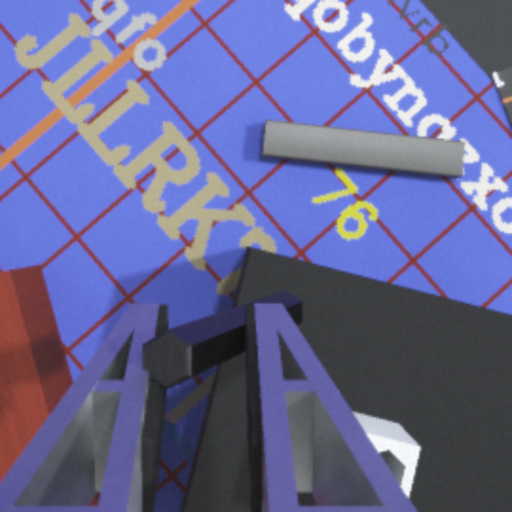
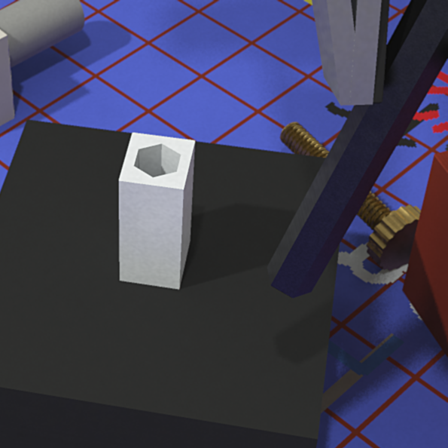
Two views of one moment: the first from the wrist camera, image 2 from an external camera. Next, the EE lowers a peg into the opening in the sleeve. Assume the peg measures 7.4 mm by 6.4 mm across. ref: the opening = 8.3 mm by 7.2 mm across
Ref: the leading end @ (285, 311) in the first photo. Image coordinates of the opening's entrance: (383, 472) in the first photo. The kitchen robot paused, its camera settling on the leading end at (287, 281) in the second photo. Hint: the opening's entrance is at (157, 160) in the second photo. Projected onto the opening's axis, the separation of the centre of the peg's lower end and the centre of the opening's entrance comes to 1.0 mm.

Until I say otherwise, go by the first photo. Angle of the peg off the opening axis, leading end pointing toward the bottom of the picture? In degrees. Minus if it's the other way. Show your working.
Leading end at (285, 311)
50 mm back along its center line: (198, 347)
If it were straight, that would be at (307, 337)
The difference has a component of 11.6 px toward the bottom of the picture
At about 7.53 px/mm, that's 11.6 / 7.53 = 1.5 mm
Its rear end leans asin(1.5 / 50) = 2° that way, so its leading end points toward the top of the picture
Answer: -2
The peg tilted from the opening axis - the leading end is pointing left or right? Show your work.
Leading end at (285, 311)
50 mm back along its center line: (198, 347)
If it were straight, that would be at (307, 337)
The difference has a component of 108.8 px left
At about 7.41 px/mm, that's 108.8 / 7.41 = 14.7 mm
Its rear end leans asin(14.7 / 50) = 17° that way, so its leading end points right
Answer: right
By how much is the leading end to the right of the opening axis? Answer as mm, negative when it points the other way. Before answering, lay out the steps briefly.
Leading end at (285, 311), opening at (383, 472)
Gap along the axis ≈ 1.0 mm
Pushed straight in, it lands at (285, 310)
Its miss has a component of 96.6 px left
Scale that way ≈ 5.6 px/mm
Offset = 96.6 / 5.6 = 17.2 mm
Answer: -17.2
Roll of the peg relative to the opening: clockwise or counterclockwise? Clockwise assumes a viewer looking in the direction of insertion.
counterclockwise
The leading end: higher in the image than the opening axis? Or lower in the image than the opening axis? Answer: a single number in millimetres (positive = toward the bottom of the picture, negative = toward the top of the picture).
-28.2
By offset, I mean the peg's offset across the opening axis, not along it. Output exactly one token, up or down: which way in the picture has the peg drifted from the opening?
up
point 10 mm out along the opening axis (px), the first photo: (392, 485)
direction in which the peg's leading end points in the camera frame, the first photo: [0.29, 0.07, 0.95]
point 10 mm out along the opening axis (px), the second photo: (158, 114)
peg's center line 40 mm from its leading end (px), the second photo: (405, 72)
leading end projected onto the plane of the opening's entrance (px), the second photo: (287, 286)
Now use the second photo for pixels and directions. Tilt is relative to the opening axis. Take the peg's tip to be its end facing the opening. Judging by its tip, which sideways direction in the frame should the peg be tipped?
Right
